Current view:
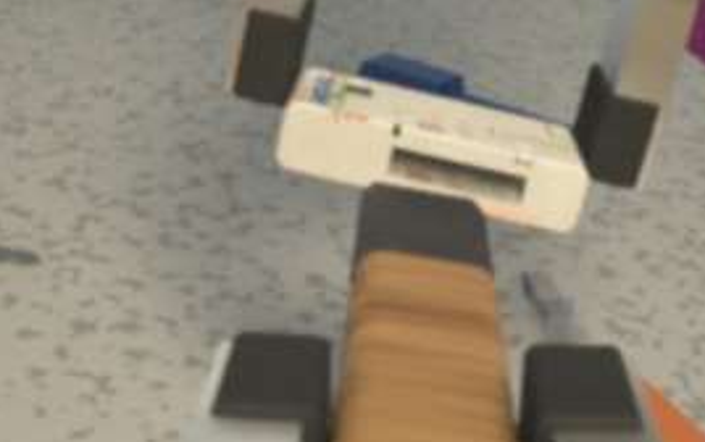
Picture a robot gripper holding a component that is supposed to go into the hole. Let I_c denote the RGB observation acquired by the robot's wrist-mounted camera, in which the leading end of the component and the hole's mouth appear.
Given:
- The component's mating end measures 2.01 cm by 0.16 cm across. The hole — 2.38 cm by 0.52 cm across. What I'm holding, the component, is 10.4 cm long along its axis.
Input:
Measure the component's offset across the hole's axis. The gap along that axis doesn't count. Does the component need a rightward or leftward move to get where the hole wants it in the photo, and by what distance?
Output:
Rightward, 5.9 mm
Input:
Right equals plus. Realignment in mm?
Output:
5.9 mm
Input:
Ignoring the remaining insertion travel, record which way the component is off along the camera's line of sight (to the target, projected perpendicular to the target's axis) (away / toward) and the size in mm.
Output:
Away, 0.8 mm
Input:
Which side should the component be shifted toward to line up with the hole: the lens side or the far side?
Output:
the lens side
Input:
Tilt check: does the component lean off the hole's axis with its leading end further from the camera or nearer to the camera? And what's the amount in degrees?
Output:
0 degrees
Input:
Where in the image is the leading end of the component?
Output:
(422, 191)
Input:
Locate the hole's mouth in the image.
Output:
(456, 176)
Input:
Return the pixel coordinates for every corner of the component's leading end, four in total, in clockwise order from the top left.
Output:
(373, 180), (472, 198), (471, 202), (372, 185)
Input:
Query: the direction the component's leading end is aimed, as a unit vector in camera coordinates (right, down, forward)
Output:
[0.04, -0.23, 0.97]
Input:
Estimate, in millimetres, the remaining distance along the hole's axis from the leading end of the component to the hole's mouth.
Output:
5.3 mm
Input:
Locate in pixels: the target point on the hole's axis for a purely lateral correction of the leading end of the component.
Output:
(457, 185)
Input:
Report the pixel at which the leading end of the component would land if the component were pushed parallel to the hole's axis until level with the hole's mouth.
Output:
(422, 181)
